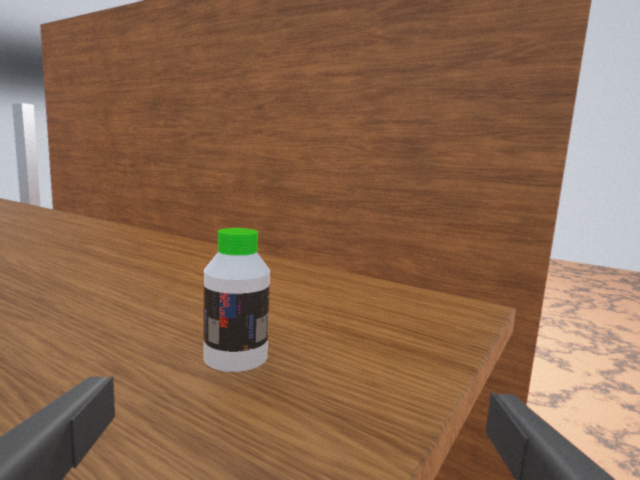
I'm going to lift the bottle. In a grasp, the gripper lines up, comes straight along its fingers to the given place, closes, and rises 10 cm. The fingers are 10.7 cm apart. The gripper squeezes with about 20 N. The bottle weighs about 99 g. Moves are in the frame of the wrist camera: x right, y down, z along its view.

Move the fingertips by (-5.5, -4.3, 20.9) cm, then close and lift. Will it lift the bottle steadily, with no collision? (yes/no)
yes
